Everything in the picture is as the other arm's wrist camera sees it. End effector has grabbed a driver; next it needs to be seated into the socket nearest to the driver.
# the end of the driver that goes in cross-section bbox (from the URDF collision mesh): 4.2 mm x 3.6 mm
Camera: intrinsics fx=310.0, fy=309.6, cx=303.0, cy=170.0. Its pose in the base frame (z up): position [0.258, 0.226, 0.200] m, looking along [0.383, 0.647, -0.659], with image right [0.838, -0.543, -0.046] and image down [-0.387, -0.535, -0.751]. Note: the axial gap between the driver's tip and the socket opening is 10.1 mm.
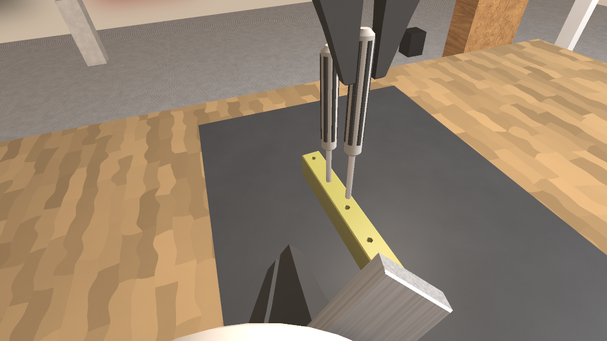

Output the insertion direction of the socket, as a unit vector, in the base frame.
[0.00, 0.00, -1.00]

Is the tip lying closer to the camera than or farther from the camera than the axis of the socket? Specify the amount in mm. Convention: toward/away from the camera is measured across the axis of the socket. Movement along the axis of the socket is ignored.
1 mm farther

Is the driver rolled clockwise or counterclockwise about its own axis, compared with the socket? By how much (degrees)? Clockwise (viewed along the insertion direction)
Hard to tell from this view: somewhere between 10° clockwise and 46° counterclockwise. A closer look or another angle would help.

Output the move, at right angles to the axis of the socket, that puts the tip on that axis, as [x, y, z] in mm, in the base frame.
[-0.5, -0.3, 0.0]

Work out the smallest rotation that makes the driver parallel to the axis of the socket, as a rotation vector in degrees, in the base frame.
[3, -4, 0]

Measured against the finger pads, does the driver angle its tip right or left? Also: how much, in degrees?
4° left

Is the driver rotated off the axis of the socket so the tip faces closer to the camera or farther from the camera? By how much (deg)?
5° closer

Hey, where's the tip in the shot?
(347, 197)

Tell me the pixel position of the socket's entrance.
(347, 207)

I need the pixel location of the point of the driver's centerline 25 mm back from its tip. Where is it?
(350, 170)

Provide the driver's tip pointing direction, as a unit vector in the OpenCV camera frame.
[0.01, 0.81, 0.59]

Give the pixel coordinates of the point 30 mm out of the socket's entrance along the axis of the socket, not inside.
(349, 178)

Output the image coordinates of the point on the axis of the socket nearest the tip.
(347, 198)

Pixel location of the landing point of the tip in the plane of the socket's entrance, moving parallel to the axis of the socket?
(347, 206)
